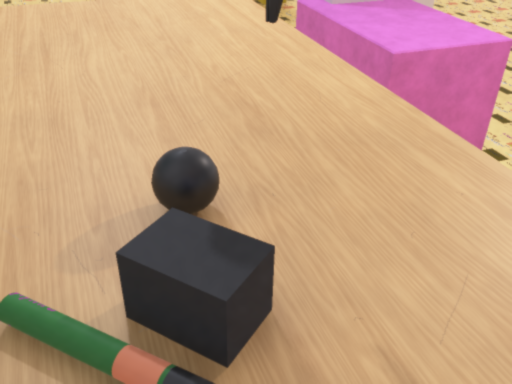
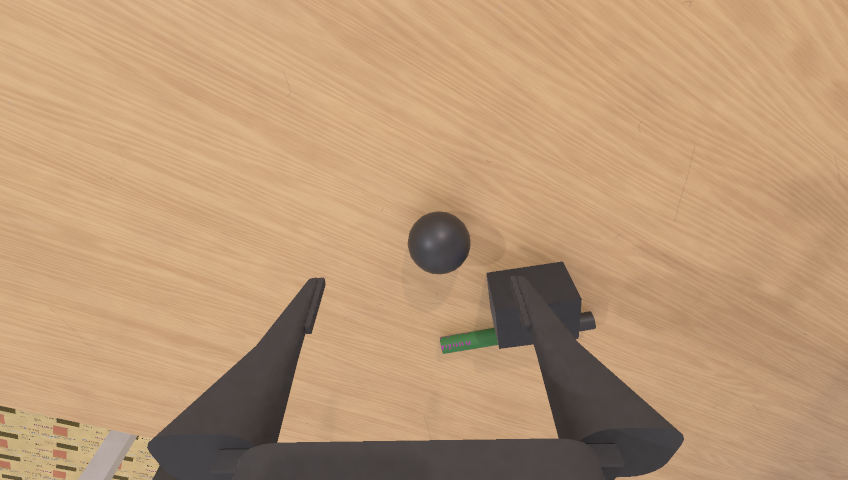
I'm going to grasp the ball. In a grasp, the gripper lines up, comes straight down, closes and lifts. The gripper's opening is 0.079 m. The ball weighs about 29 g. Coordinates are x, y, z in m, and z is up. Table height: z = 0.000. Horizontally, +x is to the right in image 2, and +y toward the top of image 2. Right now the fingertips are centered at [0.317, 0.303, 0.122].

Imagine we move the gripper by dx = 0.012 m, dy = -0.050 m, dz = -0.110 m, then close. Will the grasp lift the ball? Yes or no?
Yes

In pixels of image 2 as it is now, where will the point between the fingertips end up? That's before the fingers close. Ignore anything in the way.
[433, 232]
